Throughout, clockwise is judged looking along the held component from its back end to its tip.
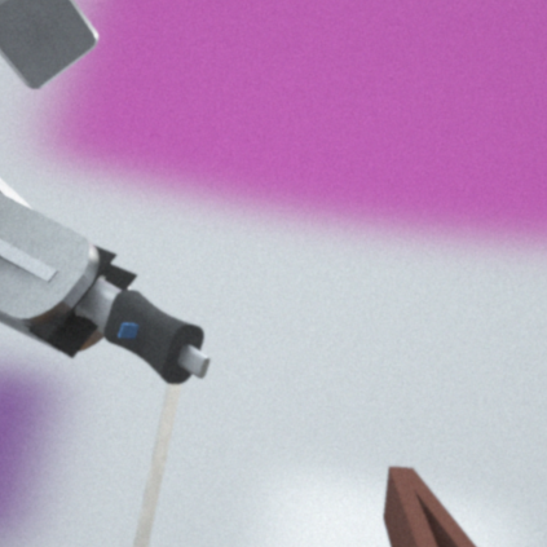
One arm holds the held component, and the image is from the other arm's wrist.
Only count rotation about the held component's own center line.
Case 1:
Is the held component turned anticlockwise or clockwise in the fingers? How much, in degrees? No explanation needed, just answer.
29 deg clockwise
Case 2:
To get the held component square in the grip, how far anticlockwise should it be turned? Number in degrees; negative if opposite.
29
